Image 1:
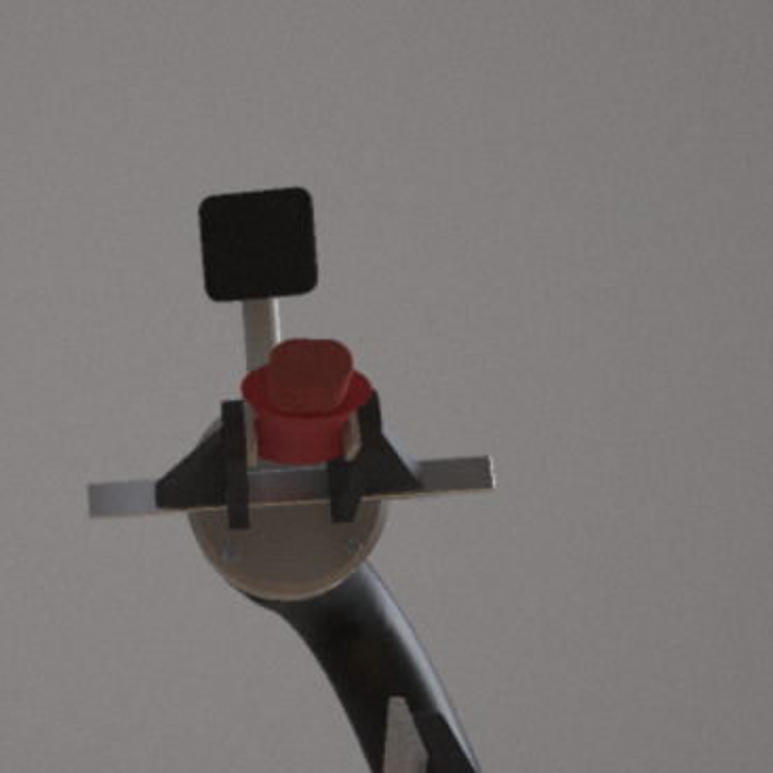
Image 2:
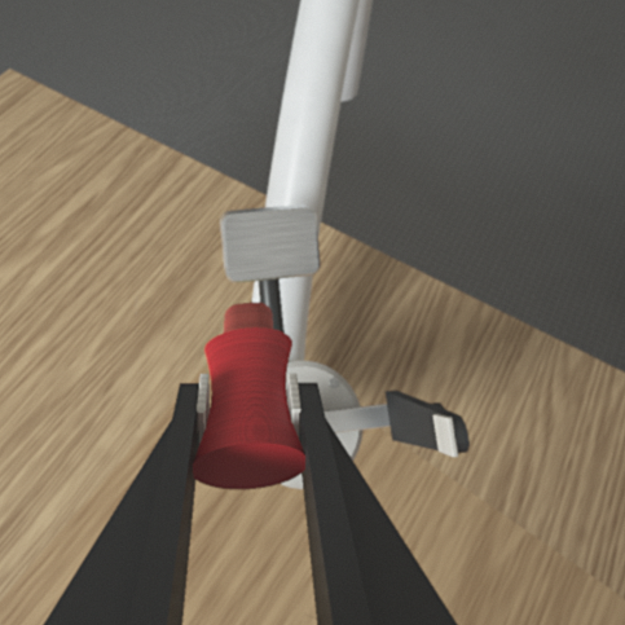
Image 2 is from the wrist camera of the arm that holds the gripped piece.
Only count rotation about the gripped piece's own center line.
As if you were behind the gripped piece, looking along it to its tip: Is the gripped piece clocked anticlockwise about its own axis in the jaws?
yes
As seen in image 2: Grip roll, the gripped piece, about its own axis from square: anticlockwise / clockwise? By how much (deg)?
anticlockwise, 6°
